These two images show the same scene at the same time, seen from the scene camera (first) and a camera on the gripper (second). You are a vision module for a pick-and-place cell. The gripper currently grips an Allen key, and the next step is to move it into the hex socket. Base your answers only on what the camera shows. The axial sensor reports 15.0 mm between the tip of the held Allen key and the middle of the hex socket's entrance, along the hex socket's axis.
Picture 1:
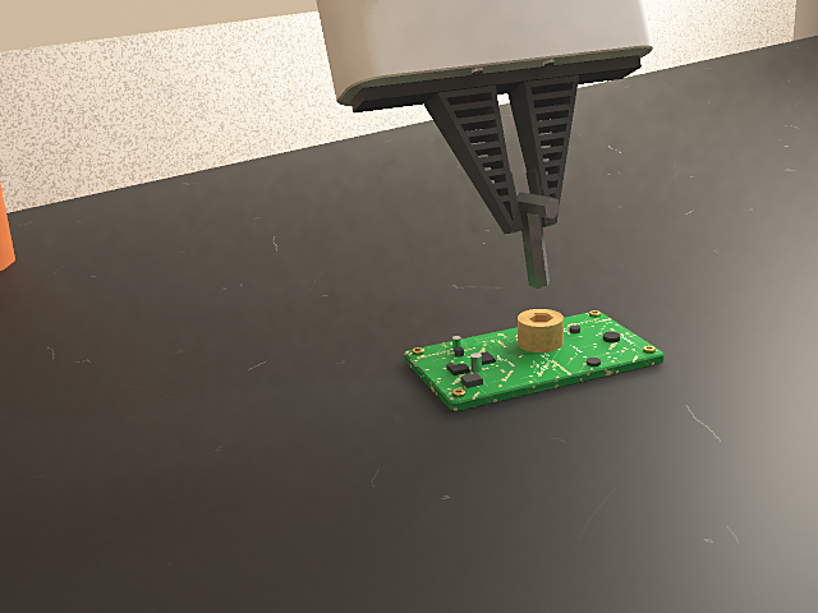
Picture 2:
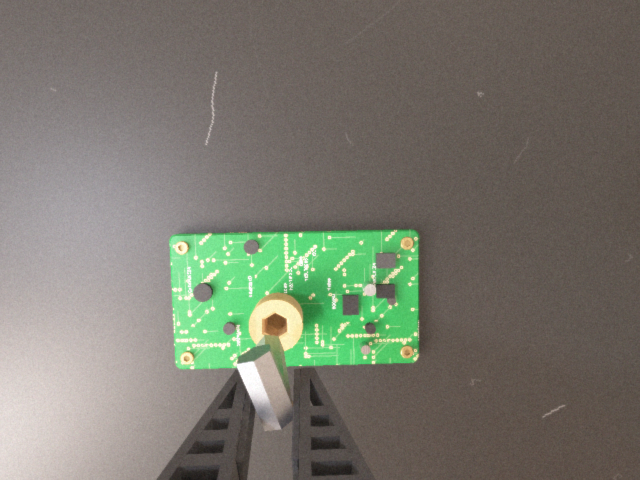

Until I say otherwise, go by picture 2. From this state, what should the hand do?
Tilt the Allen key's rear end 6.8° left, pivoting on its tip. Turn it 19.6° clockwise, as seen from its rear end. Shift the Allen key 2.8 mm to the near side. Then push it straight in.
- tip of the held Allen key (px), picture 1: [539, 284]
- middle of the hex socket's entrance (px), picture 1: [540, 317]
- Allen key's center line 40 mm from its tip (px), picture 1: [528, 201]
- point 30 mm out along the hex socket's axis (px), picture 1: [540, 255]
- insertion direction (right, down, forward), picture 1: [0.05, 0.92, 0.38]
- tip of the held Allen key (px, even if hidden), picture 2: [269, 346]
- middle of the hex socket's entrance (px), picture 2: [275, 326]
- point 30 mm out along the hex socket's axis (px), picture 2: [267, 355]
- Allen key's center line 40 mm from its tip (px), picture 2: [273, 404]
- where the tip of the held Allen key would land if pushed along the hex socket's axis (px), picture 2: [273, 332]
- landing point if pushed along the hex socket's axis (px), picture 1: [539, 315]
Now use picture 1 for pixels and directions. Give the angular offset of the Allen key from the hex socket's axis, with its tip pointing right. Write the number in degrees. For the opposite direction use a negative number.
6.4
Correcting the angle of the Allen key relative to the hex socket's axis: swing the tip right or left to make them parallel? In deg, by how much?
left, 6.4°
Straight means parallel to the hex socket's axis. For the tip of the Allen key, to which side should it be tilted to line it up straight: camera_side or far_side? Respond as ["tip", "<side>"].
["tip", "camera_side"]
